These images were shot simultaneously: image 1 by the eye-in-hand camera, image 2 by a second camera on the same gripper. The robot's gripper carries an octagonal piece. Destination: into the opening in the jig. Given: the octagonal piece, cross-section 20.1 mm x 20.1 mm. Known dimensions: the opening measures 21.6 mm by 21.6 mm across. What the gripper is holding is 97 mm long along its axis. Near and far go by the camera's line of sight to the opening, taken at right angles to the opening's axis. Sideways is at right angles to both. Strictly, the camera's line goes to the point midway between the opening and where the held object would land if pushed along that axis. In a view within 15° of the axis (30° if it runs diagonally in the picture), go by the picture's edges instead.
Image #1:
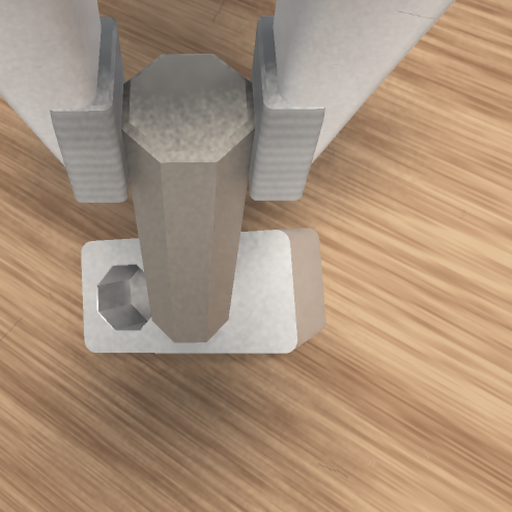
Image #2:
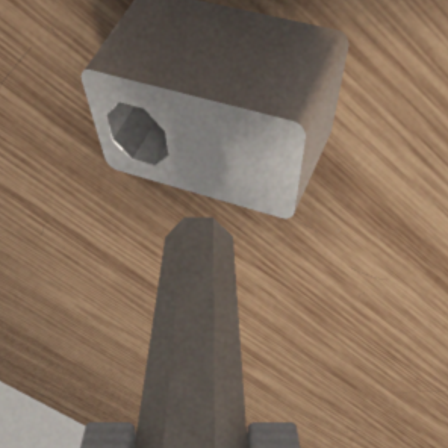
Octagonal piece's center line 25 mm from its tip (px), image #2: [197, 292]
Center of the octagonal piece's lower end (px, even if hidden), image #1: [190, 306]
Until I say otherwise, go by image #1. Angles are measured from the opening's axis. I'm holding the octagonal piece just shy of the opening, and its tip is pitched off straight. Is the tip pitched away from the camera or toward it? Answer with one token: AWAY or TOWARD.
AWAY
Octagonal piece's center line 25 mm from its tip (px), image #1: [189, 272]
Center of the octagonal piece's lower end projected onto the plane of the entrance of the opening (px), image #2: [243, 163]
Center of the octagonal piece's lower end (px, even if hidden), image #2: [199, 248]
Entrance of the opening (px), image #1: [125, 297]
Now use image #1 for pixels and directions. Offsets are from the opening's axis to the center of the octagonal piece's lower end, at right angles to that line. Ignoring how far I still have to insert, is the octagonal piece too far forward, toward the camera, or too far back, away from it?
It's too far forward.
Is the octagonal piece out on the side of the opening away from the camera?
No
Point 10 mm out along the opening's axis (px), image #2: [124, 156]
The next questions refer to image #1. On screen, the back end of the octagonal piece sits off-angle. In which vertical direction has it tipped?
Up
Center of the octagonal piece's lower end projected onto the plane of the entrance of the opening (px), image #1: [234, 293]
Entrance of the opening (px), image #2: [137, 136]
